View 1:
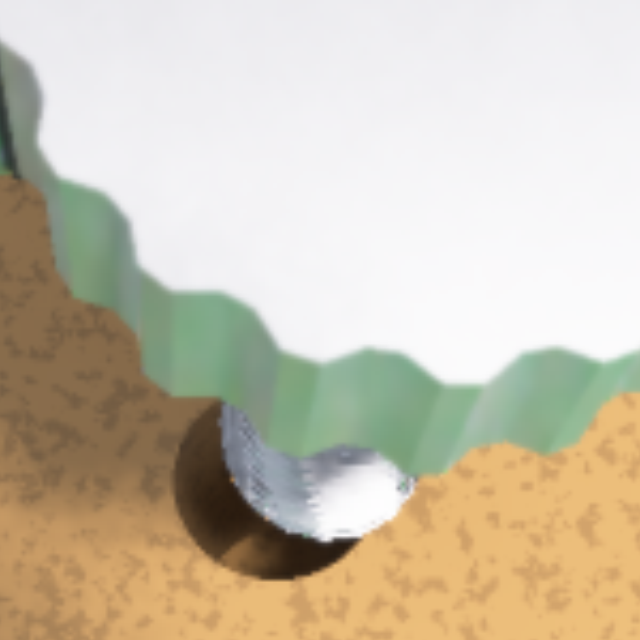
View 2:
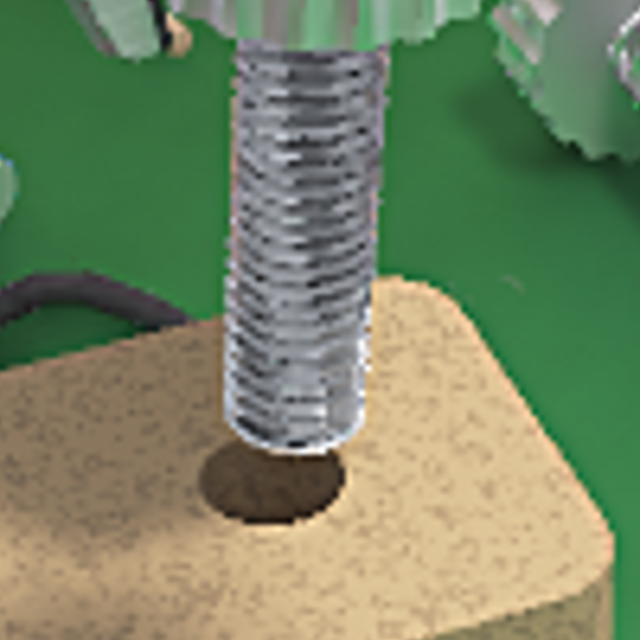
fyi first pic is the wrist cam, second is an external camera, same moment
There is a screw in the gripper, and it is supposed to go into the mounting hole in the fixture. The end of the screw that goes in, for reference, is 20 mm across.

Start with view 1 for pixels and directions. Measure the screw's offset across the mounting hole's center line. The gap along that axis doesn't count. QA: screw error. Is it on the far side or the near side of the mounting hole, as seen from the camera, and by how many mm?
Far side, 1.2 mm
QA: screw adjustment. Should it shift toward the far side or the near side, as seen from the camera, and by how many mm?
Near side, 1.2 mm
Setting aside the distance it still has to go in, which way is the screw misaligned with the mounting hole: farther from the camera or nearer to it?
Farther
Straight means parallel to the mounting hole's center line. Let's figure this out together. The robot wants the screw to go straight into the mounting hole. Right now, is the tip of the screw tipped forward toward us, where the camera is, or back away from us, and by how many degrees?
Back away from us, 2 degrees.
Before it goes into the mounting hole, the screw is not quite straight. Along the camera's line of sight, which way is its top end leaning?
Toward the camera
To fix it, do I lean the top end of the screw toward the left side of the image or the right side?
Left side
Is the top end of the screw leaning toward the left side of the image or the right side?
Right side
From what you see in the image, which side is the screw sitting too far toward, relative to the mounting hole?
The right
